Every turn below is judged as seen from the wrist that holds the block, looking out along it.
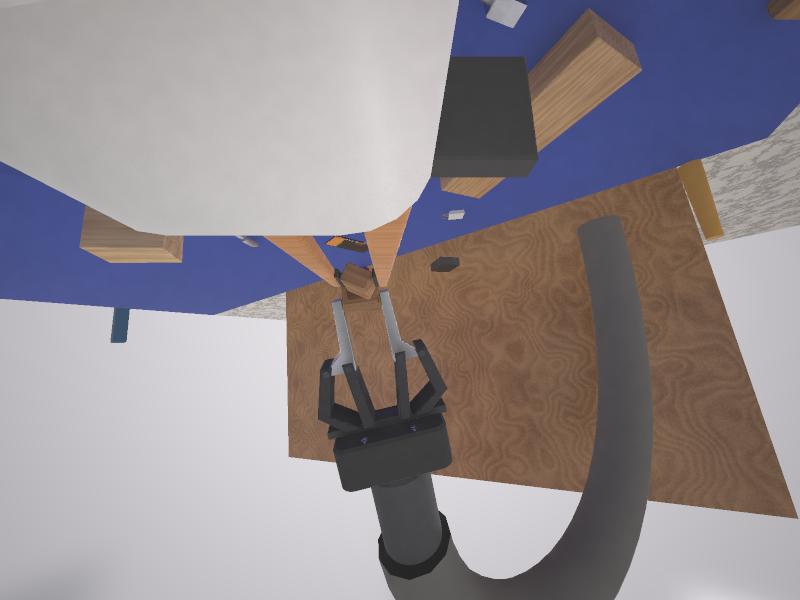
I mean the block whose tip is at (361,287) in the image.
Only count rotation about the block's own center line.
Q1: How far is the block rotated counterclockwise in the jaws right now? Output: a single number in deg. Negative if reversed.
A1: -24
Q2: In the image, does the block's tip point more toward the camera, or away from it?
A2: Away
